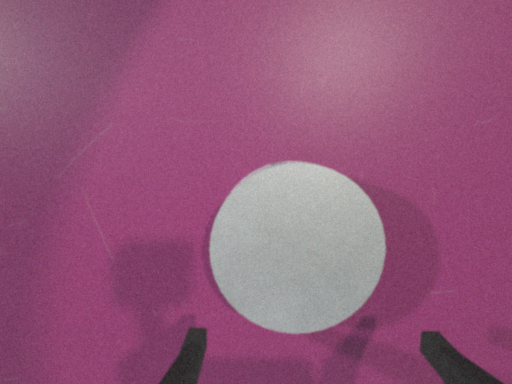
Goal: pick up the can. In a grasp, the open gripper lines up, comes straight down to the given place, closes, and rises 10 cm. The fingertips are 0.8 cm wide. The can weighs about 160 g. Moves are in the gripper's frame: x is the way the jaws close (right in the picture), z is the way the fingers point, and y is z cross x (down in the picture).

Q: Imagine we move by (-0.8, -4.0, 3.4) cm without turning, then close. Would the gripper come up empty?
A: No.

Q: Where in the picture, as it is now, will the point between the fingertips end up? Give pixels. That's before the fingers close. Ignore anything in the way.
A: (290, 234)

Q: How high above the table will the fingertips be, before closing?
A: 1.5 cm
